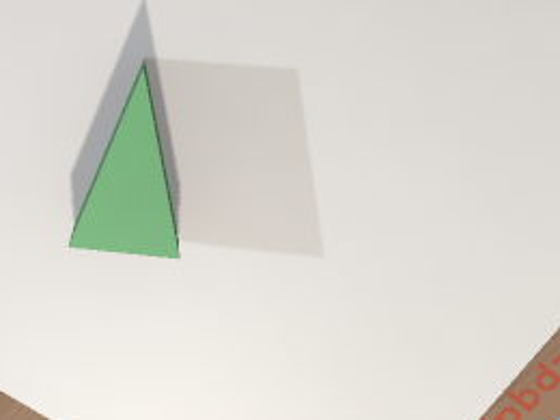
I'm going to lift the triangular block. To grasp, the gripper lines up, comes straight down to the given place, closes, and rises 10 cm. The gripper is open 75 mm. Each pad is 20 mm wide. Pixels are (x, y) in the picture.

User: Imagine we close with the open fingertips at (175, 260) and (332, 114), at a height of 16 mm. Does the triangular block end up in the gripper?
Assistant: No.
